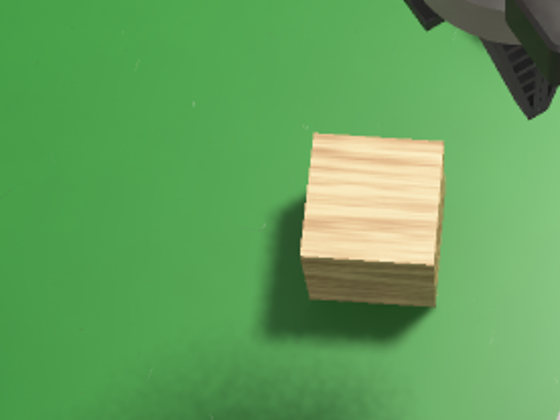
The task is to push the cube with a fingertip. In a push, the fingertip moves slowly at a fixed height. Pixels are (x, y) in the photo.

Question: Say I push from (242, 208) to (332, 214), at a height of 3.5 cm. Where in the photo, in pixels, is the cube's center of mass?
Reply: (375, 221)

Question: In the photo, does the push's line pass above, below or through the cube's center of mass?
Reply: Through it

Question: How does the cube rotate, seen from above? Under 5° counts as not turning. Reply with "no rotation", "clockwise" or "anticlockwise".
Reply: no rotation
